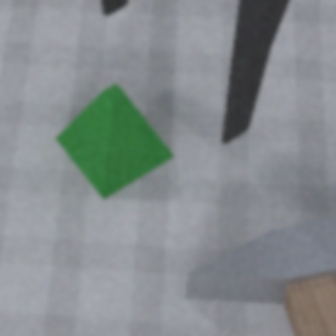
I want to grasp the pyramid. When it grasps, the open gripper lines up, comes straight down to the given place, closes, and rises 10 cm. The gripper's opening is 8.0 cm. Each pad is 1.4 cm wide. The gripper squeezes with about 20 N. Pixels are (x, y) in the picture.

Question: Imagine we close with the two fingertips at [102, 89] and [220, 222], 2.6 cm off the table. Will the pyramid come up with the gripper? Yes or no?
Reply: Yes
